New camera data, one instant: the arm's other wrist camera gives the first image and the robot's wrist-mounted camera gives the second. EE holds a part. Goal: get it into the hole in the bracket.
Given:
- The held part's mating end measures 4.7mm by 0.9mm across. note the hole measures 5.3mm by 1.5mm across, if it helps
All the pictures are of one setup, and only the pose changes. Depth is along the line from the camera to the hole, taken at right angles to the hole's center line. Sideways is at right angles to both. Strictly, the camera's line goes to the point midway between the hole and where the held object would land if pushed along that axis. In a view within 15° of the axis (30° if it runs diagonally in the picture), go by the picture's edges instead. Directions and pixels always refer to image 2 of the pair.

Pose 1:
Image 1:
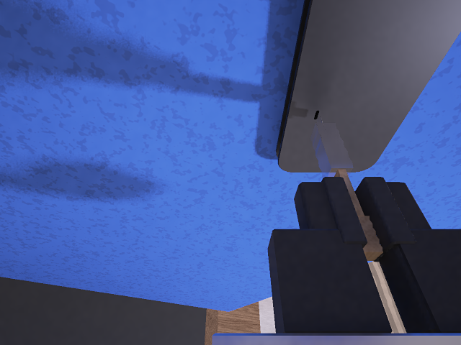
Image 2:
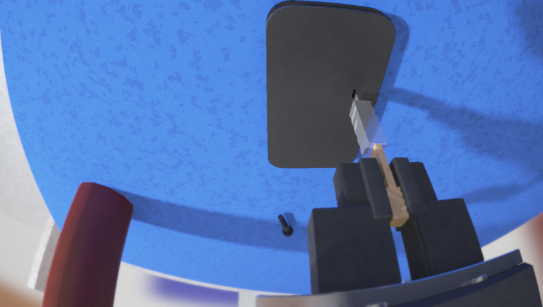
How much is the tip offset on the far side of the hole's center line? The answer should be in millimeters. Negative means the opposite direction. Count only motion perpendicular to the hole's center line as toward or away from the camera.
0
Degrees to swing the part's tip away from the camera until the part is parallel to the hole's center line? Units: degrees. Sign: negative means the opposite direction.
0
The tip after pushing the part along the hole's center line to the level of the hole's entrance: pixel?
[353, 93]

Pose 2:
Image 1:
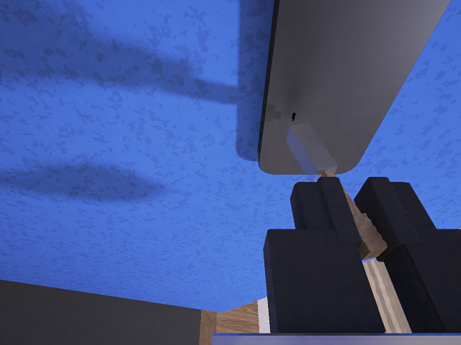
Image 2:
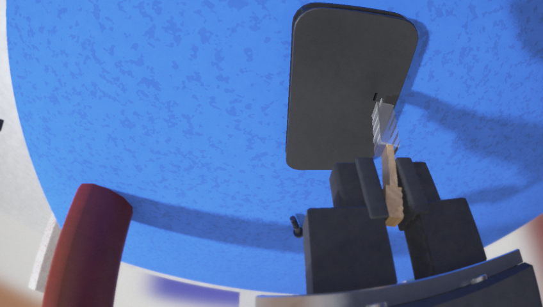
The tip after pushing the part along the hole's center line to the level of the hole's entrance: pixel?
[378, 97]

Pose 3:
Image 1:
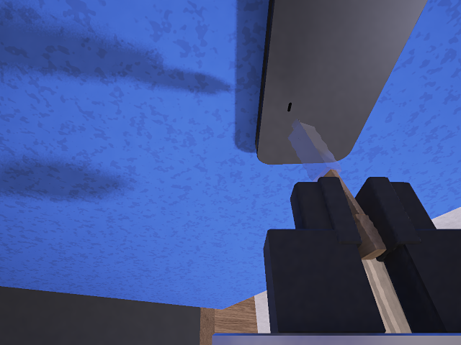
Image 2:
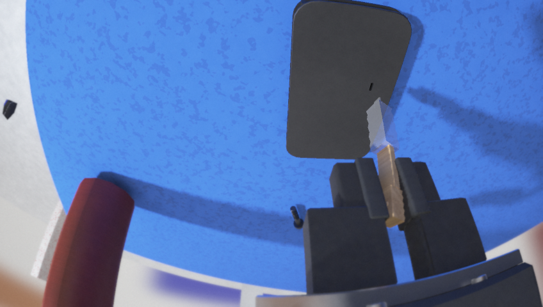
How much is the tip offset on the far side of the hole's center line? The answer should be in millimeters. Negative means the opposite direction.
0
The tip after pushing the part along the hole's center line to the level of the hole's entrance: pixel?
[371, 86]

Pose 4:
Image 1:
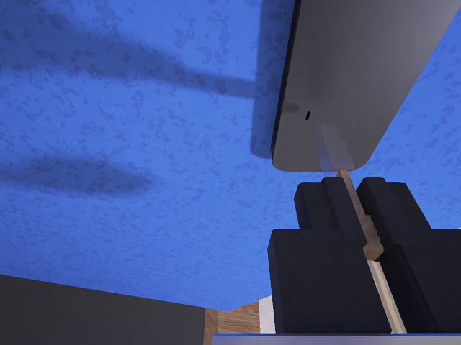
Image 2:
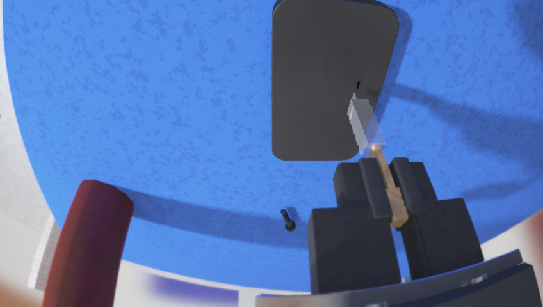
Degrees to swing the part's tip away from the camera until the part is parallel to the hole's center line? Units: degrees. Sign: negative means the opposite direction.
2
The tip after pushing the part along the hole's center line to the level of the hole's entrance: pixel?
[349, 87]
